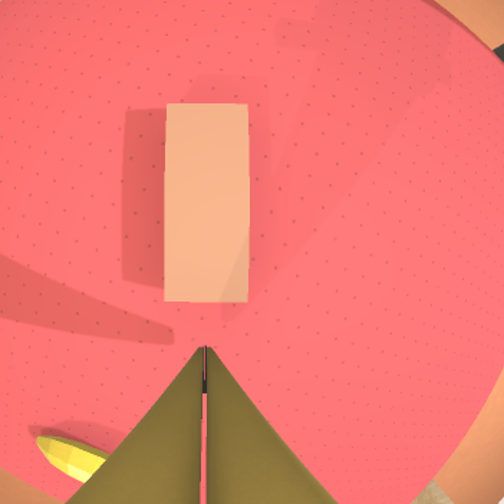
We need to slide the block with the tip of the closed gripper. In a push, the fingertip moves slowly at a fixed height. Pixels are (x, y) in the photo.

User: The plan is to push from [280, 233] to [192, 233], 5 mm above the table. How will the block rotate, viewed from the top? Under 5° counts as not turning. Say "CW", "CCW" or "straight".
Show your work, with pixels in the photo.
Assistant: In the photo, it goes mostly left.
The center of mass is at [206, 201].
The push's line passes below the center of mass.
Pushing left, below the center of mass, turns it clockwise.
Answer: CW
